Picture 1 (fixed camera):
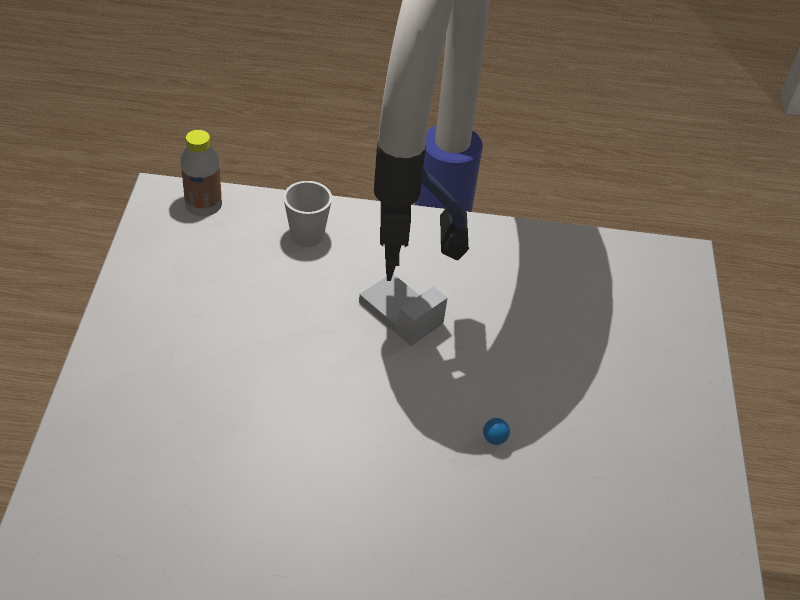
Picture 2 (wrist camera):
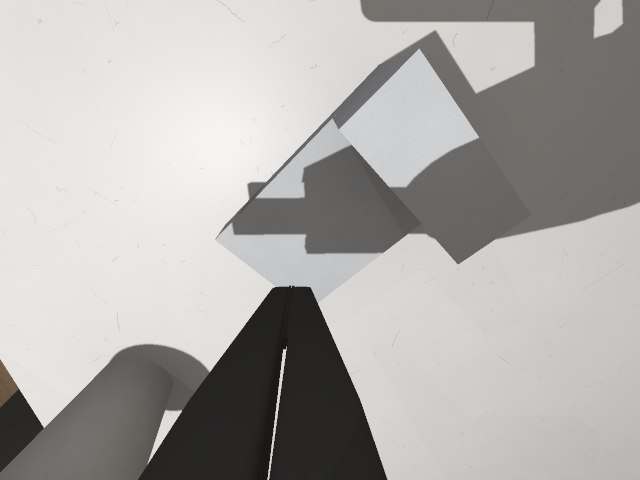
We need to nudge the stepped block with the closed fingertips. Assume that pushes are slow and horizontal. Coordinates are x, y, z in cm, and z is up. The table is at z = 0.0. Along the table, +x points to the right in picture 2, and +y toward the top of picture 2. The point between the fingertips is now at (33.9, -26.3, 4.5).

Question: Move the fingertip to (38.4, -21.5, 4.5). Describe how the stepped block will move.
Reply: It slides along with almost no turn.

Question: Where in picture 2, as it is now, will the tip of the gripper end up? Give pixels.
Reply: (443, 156)
